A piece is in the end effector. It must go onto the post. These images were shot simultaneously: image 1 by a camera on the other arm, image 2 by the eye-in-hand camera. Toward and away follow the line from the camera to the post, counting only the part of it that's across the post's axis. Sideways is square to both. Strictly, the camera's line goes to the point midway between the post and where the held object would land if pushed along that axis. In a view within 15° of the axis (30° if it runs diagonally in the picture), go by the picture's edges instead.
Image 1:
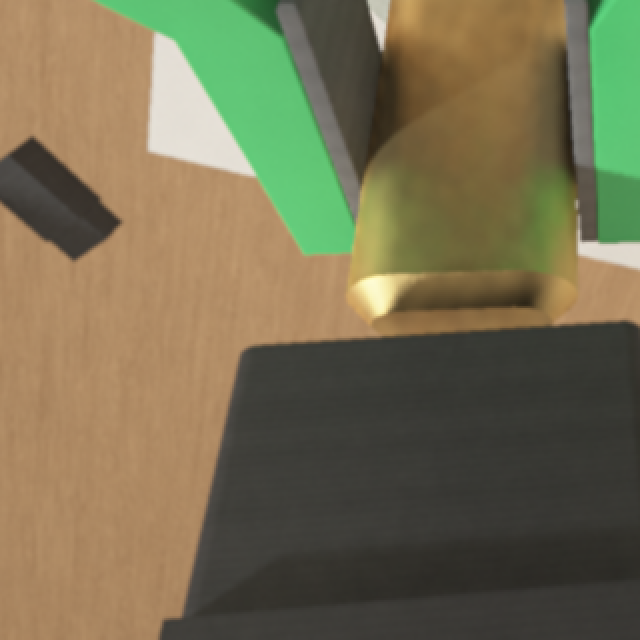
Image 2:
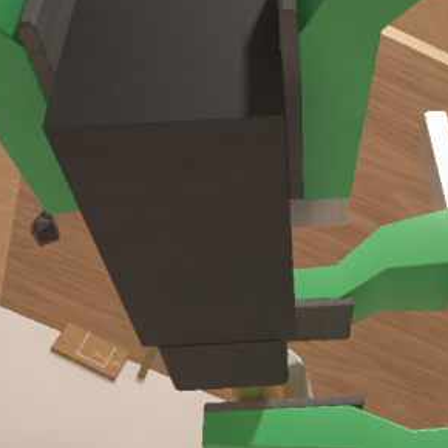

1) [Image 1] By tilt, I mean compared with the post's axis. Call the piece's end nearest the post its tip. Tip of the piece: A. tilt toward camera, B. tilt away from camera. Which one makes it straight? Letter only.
A

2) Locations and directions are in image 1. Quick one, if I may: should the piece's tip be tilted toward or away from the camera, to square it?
Toward
